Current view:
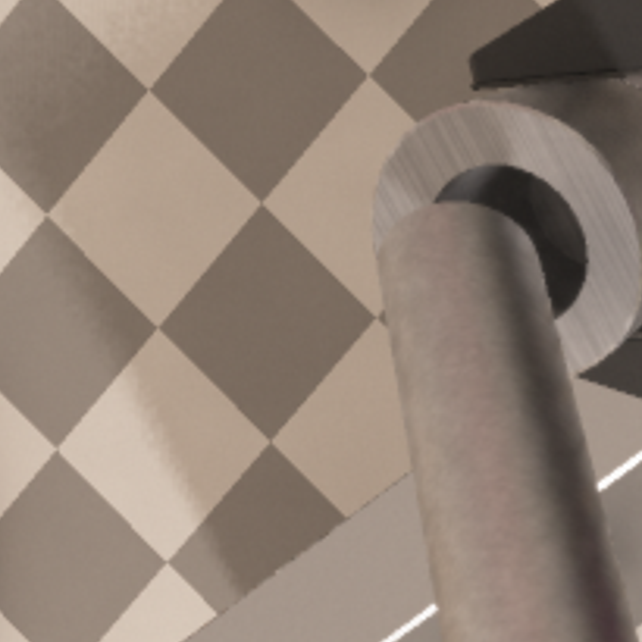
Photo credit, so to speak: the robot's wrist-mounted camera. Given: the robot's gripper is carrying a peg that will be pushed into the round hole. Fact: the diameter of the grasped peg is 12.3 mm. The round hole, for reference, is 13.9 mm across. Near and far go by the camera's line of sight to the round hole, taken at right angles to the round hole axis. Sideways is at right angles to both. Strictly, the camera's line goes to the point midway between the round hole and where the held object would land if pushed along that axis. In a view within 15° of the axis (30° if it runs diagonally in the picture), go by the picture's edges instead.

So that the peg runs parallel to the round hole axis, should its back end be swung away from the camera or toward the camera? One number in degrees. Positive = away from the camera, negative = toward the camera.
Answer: 8
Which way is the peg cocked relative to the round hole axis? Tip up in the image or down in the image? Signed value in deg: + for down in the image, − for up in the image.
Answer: -33
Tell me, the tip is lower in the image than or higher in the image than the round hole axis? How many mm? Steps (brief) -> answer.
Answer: Tip at (458, 264), round hole at (507, 248)
Gap along the axis ≈ 12.6 mm
Pushed straight in, it lands at (506, 239)
Its miss has a component of 8.7 px up in the image
Scale that way ≈ 12.6 px/mm
Offset = 8.7 / 12.6 = 0.7 mm
So: higher, 0.7 mm
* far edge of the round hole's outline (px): (442, 283)
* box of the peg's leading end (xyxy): [386, 205, 528, 319]
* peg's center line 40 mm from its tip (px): (536, 620)
